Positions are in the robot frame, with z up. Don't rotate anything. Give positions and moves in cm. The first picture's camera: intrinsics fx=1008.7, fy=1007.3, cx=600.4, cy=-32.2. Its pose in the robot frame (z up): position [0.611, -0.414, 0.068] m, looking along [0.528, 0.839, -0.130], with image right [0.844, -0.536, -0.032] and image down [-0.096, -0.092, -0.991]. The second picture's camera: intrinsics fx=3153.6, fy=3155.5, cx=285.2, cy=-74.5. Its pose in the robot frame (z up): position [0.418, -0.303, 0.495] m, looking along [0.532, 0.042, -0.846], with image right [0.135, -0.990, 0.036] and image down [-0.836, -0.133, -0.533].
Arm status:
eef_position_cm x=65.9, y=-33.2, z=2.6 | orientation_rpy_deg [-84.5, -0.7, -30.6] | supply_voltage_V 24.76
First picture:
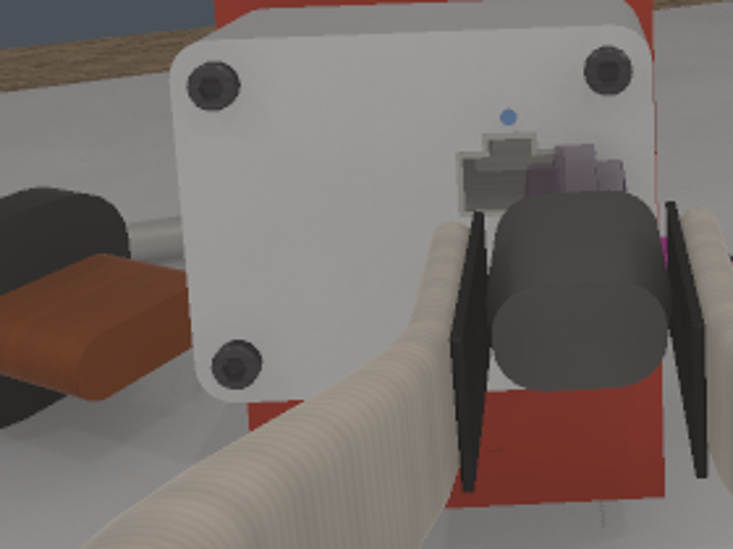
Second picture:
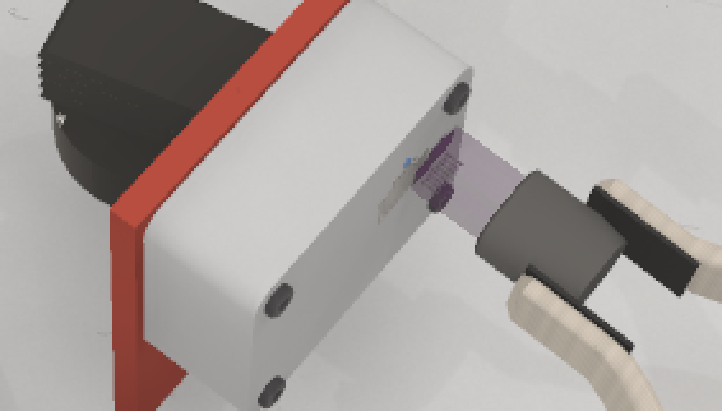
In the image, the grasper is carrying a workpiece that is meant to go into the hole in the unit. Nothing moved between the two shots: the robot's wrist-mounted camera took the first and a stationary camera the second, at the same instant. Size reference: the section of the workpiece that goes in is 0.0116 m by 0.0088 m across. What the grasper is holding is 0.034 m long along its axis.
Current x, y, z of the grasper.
x=65.9, y=-33.2, z=2.6

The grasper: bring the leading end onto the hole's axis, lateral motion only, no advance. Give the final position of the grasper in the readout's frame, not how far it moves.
x=65.2, y=-32.8, z=2.7
